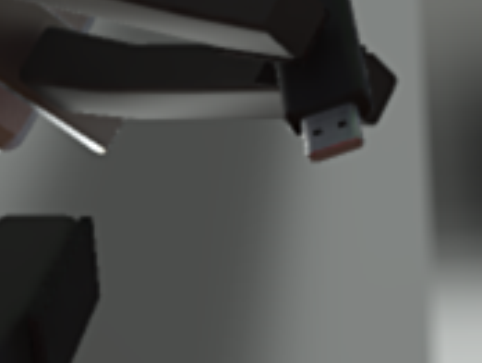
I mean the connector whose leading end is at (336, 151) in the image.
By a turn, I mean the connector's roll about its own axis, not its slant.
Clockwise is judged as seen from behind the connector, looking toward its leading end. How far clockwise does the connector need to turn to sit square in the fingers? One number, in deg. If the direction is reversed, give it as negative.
16
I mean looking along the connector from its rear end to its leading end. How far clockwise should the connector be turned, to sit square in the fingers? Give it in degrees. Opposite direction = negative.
16
